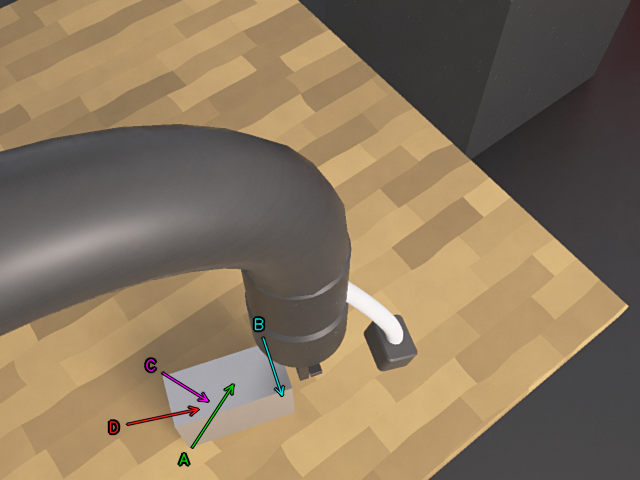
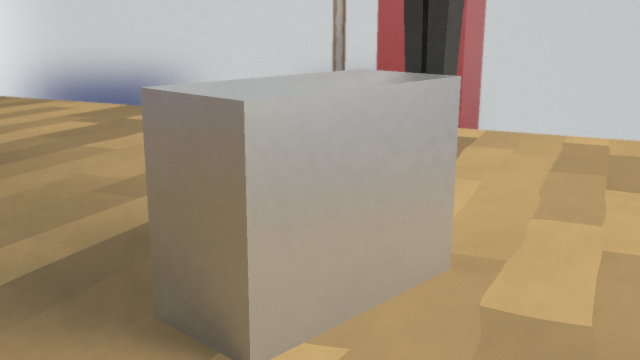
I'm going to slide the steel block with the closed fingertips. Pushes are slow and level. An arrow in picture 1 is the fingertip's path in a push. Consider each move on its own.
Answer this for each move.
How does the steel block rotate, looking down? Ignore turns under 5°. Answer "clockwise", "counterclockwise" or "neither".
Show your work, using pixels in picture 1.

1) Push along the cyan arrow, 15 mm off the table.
Center of mass: (231, 395)
Path: (263, 338) to (281, 395)
Looking along the push, its line passes 45 mm left of the center of mass.
Pushing on the left turns it clockwise.
Answer: clockwise

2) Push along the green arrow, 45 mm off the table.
Center of mass: (231, 395)
Path: (192, 447) to (232, 385)
Looking along the push, its line passes 3 mm left of the center of mass.
The fingertip meets that side 49° from head-on, so it slides along it, and the force ends up left of the center of mass.
That turns it clockwise.
Answer: clockwise
